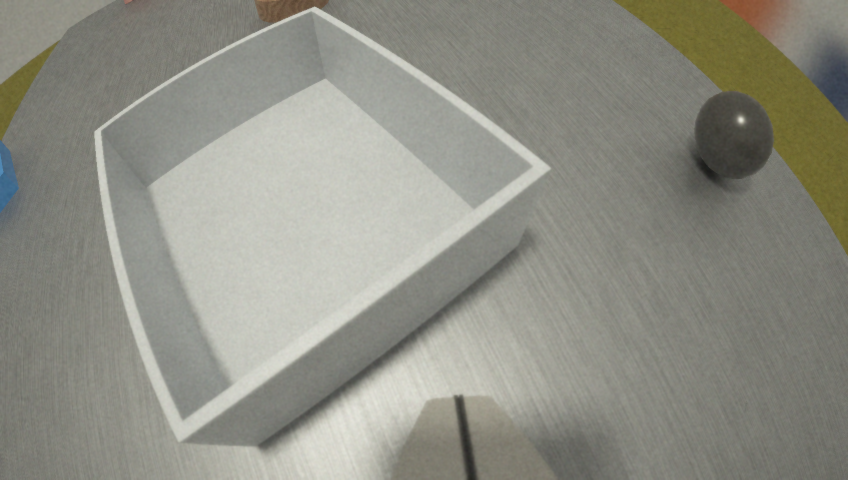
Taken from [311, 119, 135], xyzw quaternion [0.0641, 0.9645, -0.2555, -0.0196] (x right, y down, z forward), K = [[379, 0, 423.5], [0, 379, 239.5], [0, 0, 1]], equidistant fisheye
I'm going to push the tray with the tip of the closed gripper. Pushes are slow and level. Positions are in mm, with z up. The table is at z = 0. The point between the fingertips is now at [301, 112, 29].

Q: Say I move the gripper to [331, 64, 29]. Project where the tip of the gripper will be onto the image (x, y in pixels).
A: [338, 261]

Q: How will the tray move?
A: It slides along with almost no turn.

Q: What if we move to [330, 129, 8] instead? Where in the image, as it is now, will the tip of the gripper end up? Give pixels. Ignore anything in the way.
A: [366, 471]
